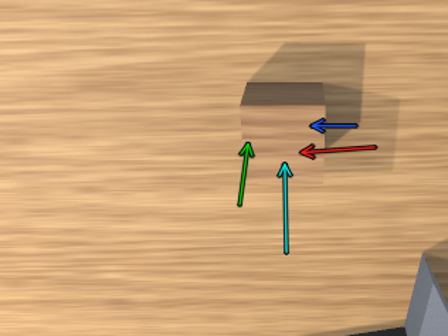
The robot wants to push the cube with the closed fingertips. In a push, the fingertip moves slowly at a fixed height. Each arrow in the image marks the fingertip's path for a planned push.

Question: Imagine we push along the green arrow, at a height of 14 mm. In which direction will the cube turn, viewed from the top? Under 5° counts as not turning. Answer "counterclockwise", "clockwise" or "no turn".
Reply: clockwise
